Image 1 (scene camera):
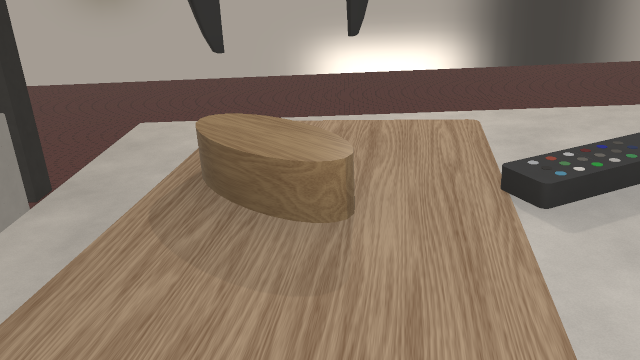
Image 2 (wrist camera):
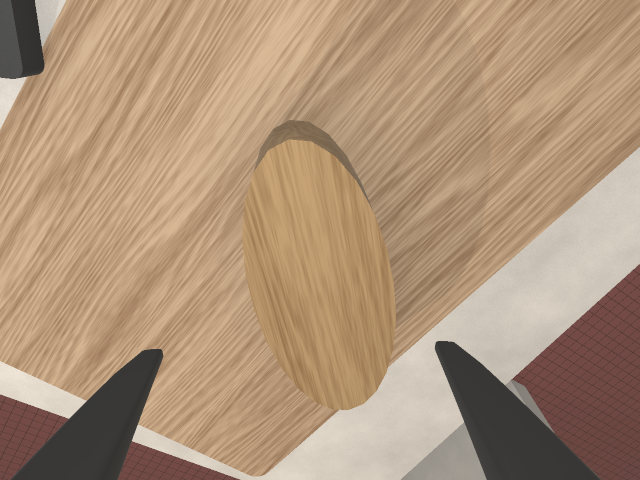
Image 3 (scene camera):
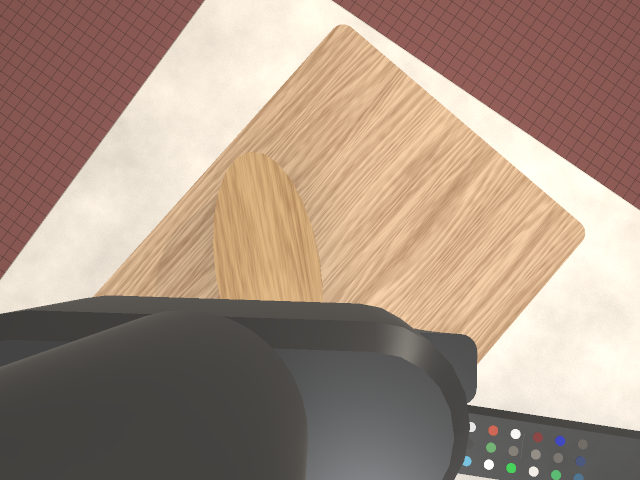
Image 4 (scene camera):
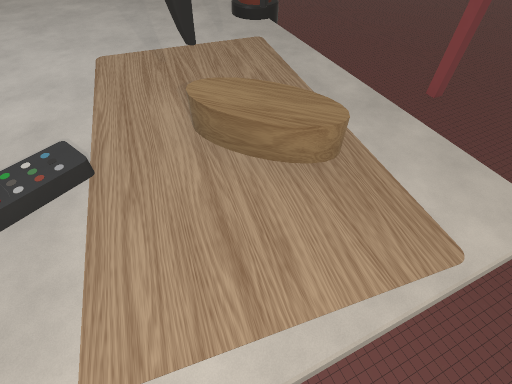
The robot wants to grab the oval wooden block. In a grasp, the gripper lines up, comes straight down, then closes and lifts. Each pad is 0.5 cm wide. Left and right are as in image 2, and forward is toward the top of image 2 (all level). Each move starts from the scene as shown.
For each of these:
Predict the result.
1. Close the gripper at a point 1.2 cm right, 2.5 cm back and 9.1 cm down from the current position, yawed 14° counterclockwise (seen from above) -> It's held firmly, and lifts cleanly.
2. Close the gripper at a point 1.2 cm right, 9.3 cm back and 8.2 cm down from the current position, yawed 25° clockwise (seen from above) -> It slips out as the fingers close.
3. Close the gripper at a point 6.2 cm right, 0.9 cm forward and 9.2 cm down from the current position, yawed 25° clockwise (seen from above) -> A finger hits the oval wooden block on the way in.
